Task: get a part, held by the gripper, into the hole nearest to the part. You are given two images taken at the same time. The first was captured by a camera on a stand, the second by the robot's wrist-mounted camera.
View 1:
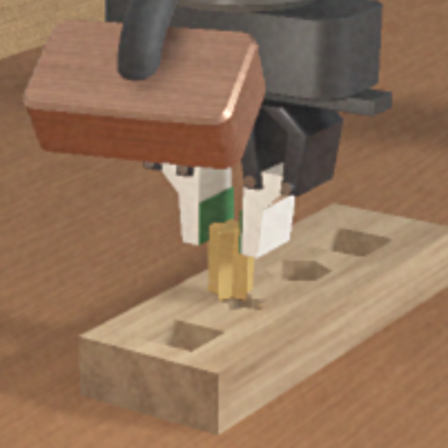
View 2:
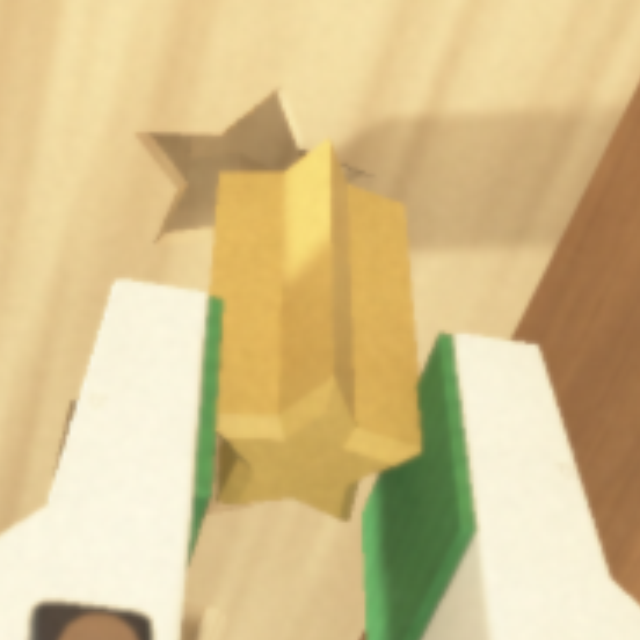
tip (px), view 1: [230, 295]
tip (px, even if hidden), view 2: [305, 201]
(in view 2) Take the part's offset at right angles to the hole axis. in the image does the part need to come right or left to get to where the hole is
left
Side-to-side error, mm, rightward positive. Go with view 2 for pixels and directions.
5 mm
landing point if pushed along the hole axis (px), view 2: [305, 190]
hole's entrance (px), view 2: [249, 185]
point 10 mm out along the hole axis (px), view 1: [243, 276]
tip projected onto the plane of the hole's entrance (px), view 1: [230, 299]
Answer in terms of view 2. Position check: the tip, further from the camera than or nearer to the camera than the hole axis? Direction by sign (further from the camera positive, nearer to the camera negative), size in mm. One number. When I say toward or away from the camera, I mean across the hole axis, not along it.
0
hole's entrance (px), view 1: [243, 301]
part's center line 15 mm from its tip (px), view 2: [305, 327]
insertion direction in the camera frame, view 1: [0.01, 0.90, 0.44]
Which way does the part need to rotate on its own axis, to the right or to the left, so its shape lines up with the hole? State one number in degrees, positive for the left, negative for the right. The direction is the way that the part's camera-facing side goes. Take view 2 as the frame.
-1.1
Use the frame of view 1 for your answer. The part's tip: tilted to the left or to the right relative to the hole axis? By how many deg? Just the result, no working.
0.3° left
